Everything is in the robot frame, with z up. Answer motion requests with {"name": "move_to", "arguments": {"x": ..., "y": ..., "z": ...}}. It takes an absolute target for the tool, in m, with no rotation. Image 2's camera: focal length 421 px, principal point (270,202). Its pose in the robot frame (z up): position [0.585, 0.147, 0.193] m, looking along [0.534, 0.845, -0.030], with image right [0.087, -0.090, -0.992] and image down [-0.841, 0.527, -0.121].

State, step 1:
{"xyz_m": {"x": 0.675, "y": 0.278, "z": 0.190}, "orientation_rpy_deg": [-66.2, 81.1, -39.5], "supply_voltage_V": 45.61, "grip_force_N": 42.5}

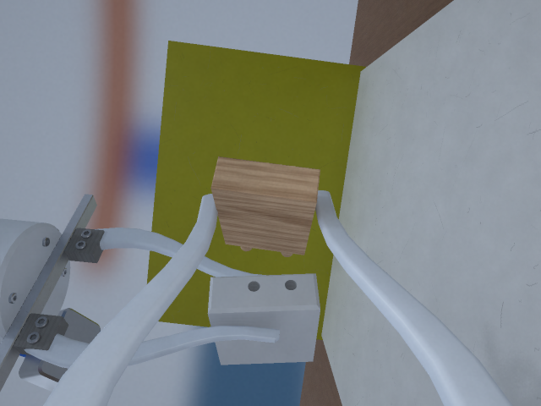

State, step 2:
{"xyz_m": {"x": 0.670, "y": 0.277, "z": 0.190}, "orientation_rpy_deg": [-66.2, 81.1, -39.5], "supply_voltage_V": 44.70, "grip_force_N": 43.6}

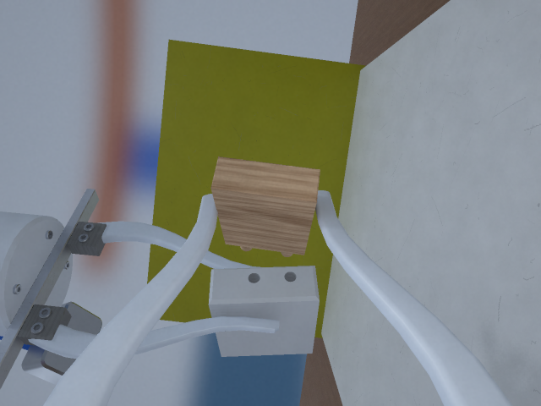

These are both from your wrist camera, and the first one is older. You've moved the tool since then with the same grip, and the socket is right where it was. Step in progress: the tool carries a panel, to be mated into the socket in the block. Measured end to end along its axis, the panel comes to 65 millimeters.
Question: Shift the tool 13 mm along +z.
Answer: {"name": "move_to", "arguments": {"x": 0.670, "y": 0.277, "z": 0.203}}
